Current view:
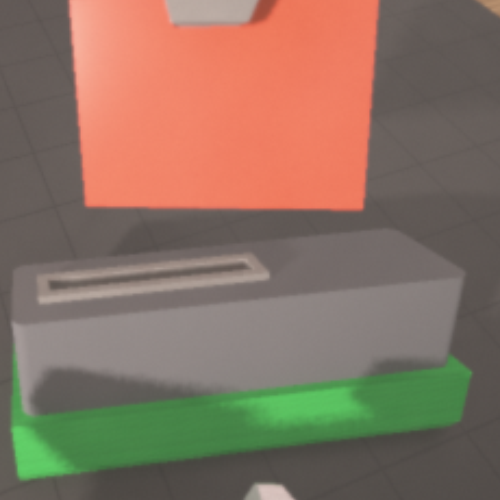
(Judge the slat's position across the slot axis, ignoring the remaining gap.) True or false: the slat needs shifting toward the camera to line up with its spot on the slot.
False
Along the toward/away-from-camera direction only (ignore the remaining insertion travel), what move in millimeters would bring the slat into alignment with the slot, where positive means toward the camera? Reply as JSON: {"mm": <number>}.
{"mm": -22.0}
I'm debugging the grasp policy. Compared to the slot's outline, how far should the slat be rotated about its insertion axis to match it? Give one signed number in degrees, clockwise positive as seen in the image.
-21.5°
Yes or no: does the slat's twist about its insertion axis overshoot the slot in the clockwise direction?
Yes
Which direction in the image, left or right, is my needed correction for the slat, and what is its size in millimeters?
Left, 14.6 mm
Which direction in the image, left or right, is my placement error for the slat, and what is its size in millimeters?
Right, 14.6 mm
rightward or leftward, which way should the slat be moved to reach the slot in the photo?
leftward
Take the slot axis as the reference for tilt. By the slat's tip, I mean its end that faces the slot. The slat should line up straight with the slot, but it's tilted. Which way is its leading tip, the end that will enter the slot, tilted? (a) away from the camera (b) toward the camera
b
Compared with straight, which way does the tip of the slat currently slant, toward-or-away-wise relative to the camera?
Toward the camera
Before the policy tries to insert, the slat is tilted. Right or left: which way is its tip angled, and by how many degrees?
Right, 1.5 degrees
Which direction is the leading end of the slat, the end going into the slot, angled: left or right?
right
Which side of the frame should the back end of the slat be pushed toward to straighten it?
Right
